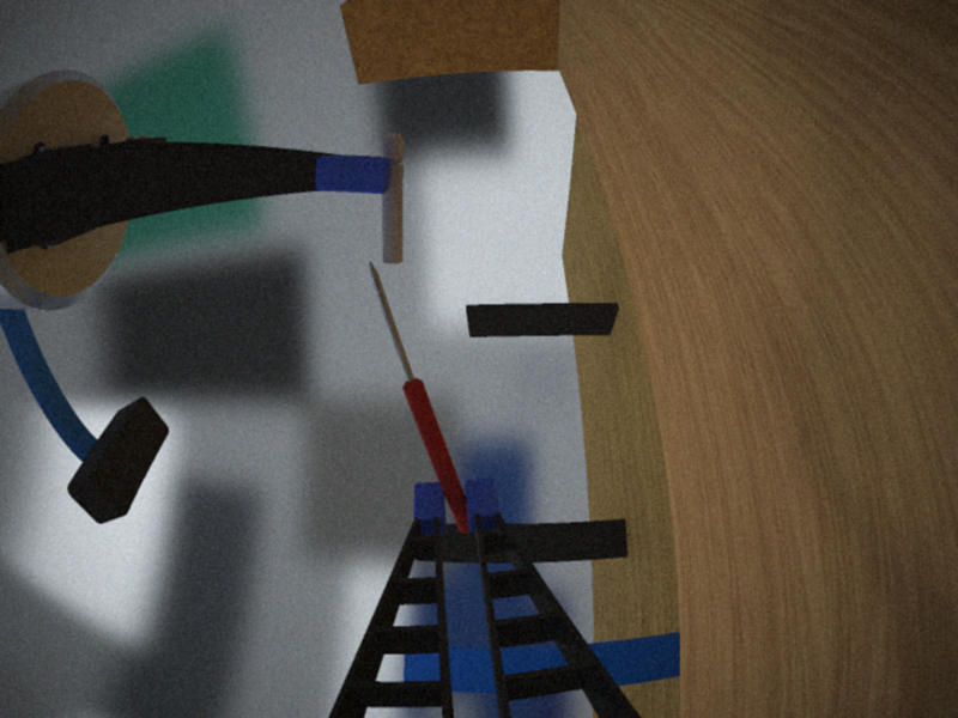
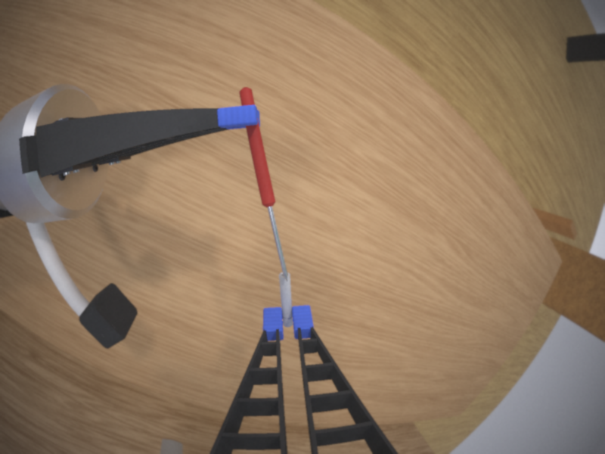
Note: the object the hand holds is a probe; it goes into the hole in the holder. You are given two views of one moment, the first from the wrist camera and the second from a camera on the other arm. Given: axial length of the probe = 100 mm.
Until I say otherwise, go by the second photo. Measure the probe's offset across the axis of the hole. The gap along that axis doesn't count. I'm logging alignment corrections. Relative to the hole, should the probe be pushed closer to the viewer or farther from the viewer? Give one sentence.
It should be pushed farther from the viewer.

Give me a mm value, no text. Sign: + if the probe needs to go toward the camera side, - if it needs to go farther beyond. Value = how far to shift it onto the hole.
-7

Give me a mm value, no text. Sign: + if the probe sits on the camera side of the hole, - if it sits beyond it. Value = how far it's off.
7

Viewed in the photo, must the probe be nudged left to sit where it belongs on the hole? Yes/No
Yes

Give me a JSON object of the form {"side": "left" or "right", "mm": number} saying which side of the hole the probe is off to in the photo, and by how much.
{"side": "right", "mm": 1}

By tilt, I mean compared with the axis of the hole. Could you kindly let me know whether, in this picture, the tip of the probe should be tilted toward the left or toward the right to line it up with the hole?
The tip should be tilted toward the left.

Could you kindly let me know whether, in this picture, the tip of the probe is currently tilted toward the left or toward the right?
The tip is tilted toward the right.

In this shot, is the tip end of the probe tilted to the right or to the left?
It's tilted to the right.

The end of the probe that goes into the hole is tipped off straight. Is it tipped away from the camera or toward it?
toward
